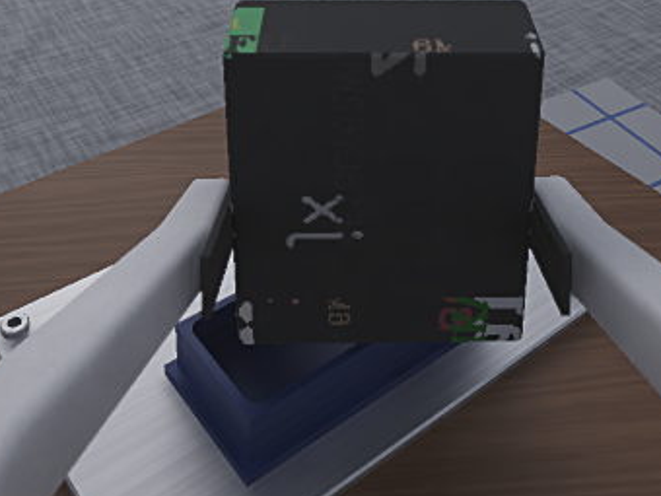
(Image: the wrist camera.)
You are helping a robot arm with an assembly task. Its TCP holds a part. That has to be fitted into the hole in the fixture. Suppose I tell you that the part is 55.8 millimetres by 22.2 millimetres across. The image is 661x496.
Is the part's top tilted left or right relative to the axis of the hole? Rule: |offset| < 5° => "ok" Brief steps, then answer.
Leading end at (379, 303)
50 mm back along its center line: (382, 91)
If it were straight, that would be at (392, 99)
The difference has a component of 10.4 px left
At about 5.38 px/mm, that's 10.4 / 5.38 = 1.9 mm
Its top leans asin(1.9 / 50) = 2° that way, so its leading end points right
=> ok
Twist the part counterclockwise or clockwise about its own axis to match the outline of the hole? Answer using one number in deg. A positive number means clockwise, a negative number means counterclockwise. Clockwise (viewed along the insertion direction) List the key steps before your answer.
Across its leading end, its midline runs from (246, 305) to (511, 302)
Matched to the hole, that would run from (268, 369) to (473, 248)
So it's rolled about 38° clockwise
=> -38
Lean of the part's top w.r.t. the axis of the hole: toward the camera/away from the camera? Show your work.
If it were straight, the part would be seen about 45° from end-on
It's seen about 48° from end-on
Its top leans 48 - 45 = 3° away from the camera, so its leading end points toward the camera
=> away
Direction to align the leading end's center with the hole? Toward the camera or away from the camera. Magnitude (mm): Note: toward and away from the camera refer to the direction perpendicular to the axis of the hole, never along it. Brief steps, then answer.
Leading end at (379, 303), hole at (337, 296)
Gap along the axis ≈ 2.7 mm
Pushed straight in, it lands at (378, 313)
Its miss has a component of 14.7 px toward the camera
Scale that way ≈ 3.67 px/mm
Offset = 14.7 / 3.67 = 4.0 mm
=> away, 4.0 mm
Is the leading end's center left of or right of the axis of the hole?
right
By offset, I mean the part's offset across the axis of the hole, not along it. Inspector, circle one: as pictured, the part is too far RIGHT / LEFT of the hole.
Right
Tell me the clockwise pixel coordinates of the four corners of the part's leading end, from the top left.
(251, 269), (503, 267), (519, 341), (240, 344)
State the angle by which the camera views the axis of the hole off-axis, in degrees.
45°
